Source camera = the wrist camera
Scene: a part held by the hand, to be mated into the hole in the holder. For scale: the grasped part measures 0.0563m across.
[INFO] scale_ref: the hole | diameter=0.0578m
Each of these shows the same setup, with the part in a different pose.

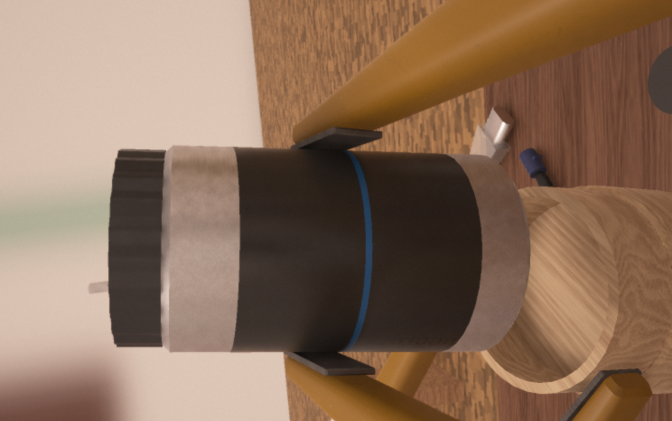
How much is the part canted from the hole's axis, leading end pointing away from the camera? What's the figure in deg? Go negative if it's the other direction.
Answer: -10
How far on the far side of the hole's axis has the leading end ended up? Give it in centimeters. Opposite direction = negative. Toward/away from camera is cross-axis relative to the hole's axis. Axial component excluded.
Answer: -0.81
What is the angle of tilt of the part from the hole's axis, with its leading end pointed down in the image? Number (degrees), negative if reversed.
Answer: -1
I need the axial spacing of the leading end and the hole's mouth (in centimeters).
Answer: 2.51 cm

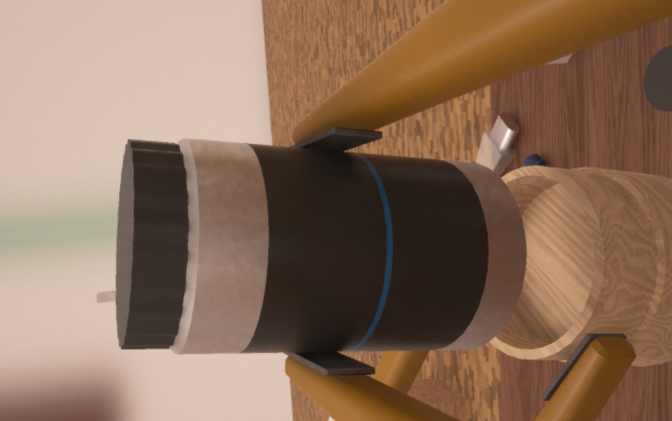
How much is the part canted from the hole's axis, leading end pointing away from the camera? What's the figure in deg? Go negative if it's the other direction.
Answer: 1
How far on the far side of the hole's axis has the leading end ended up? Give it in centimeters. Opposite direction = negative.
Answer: -0.98
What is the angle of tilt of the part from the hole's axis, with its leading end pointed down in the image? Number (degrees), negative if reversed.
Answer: -2
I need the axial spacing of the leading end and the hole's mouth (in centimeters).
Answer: 2.98 cm
